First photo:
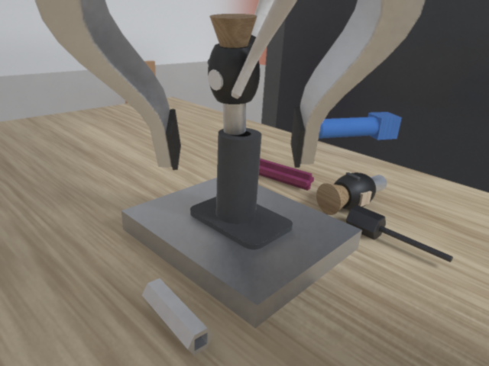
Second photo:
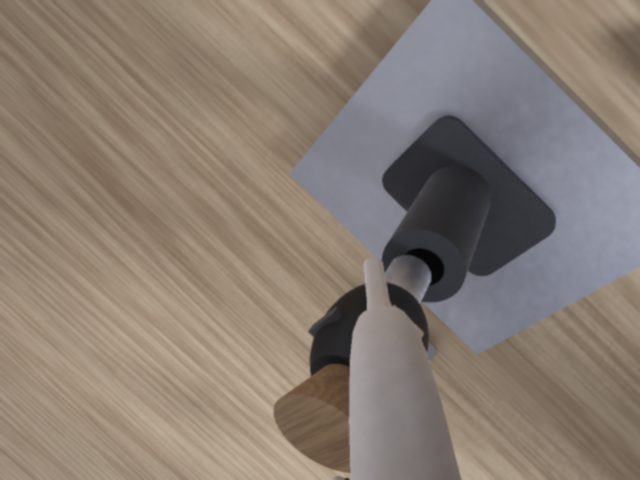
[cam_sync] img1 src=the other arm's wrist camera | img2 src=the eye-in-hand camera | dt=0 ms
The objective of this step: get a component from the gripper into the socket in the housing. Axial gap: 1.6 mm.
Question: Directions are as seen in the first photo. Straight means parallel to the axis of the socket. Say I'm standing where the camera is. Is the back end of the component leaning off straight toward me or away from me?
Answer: Toward
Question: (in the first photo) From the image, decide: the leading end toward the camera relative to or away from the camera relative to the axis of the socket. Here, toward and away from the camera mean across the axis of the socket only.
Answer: Toward
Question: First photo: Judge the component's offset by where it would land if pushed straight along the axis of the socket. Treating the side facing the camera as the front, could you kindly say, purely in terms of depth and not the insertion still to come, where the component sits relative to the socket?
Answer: In front of it
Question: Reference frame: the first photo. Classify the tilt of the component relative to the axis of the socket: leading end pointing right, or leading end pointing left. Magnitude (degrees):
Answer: Right, 3°
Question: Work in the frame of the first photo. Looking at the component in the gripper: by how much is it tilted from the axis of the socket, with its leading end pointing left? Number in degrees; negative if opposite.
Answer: -3
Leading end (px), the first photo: (234, 131)
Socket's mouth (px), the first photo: (239, 133)
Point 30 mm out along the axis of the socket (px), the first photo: (242, 81)
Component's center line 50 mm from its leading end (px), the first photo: (233, 39)
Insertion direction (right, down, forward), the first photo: [-0.05, 0.91, 0.42]
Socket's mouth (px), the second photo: (422, 267)
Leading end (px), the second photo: (410, 272)
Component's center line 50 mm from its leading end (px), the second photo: (343, 395)
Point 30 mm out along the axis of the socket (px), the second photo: (393, 326)
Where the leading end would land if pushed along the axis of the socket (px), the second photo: (412, 269)
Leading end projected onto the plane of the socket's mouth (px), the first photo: (234, 133)
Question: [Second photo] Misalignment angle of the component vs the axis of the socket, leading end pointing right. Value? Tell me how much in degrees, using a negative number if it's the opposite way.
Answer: +1
